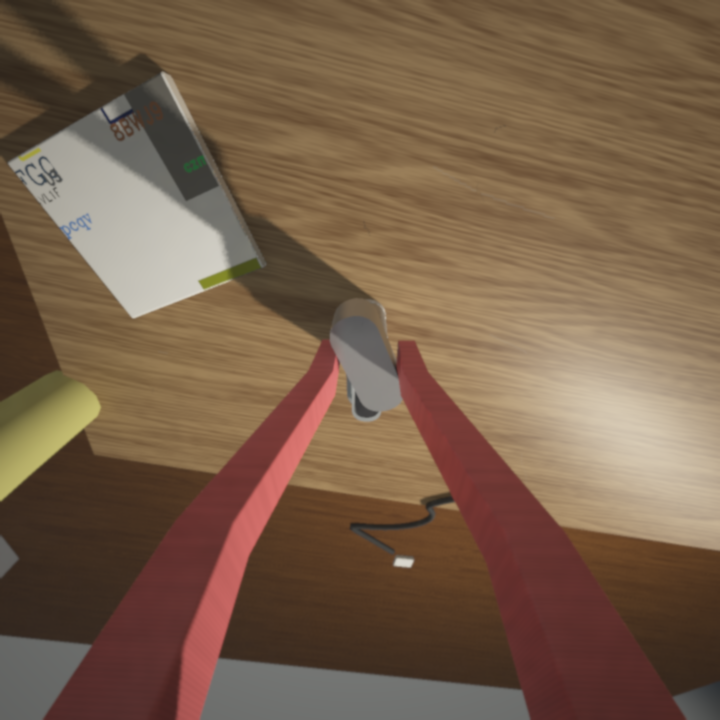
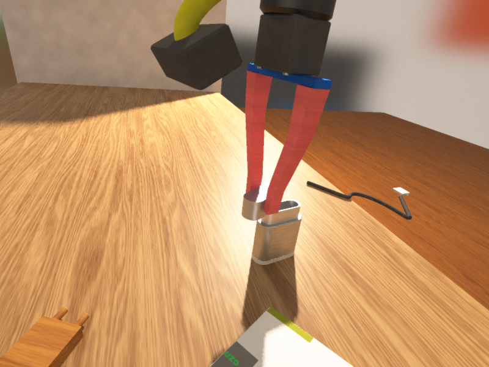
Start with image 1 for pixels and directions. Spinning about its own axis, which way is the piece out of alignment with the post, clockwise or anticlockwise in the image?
It's out anticlockwise.
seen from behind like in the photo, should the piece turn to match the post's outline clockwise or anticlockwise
clockwise
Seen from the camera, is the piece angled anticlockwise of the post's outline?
Yes
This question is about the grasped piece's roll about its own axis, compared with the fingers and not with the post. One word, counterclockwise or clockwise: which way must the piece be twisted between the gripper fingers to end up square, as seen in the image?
clockwise
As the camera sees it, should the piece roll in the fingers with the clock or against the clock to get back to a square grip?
with the clock
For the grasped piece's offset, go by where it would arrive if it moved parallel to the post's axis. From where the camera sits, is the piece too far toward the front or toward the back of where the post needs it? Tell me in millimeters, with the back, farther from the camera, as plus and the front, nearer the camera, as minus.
-25 mm
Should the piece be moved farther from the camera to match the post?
Yes
